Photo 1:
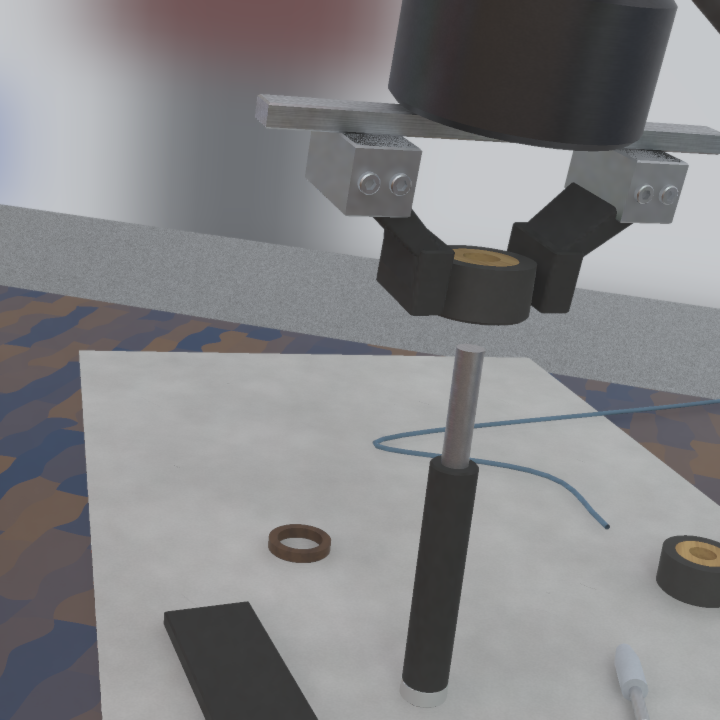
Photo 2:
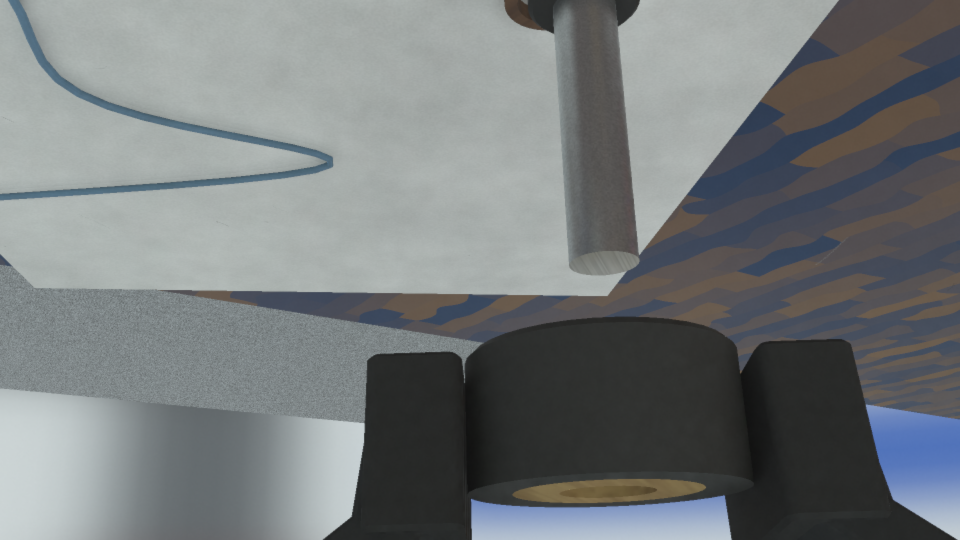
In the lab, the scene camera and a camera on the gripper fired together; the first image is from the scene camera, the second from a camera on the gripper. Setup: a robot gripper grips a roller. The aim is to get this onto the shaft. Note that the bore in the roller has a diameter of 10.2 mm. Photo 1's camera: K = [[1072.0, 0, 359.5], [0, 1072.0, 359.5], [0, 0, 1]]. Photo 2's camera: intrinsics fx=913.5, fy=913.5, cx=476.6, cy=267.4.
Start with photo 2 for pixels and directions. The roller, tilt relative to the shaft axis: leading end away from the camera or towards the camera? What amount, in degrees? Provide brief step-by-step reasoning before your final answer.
If it were straight, the roller would be seen about 75° from end-on
It's seen about 75° from end-on
Its rear end leans 75 - 75 = 0°
Answer: 0°

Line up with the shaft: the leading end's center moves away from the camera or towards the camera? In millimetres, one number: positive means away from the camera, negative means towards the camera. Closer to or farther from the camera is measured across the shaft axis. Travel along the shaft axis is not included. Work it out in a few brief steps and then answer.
Photo 2: leading end at (598, 354), shaft at (604, 263)
Photo 1: leading end at (474, 310), shaft at (470, 348)
Let g be the gap along the axis, d the offset away from photo 2's camera, and s the offset to the right in photo 2
s ≈ -1.4 mm
In photo 2 it looks 10.0 mm out along the axis: 0.94 g + 0.34 d = 10.0
In photo 1 it looks -0.4 mm across the axis (right is positive): -0.62 d - 0.79 s = -0.4
Solving: g = 9.8 mm, d = 2.4 mm
Answer: -2.4

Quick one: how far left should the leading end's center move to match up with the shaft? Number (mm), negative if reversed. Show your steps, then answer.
Leading end at (598, 354), shaft at (604, 263)
Gap along the axis ≈ 9.8 mm
Pushed straight on, it lands at (592, 271)
Its miss has a component of 12.5 px left
Scale that way ≈ 8.91 px/mm
Offset = 12.5 / 8.91 = 1.4 mm
Answer: -1.4
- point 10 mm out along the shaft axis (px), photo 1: (475, 312)
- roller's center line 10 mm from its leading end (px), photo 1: (479, 274)
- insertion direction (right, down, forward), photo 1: [-0.10, 0.95, 0.30]
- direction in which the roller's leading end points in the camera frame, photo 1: [-0.10, 0.95, 0.30]
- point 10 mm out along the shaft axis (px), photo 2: (610, 350)
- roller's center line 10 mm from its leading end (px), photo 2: (604, 445)
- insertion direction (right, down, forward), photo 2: [-0.02, -0.94, 0.35]
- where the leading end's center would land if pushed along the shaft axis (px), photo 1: (469, 345)

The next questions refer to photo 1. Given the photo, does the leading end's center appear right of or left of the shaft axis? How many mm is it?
left, 0.4 mm

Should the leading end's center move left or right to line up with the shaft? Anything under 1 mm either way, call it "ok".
ok
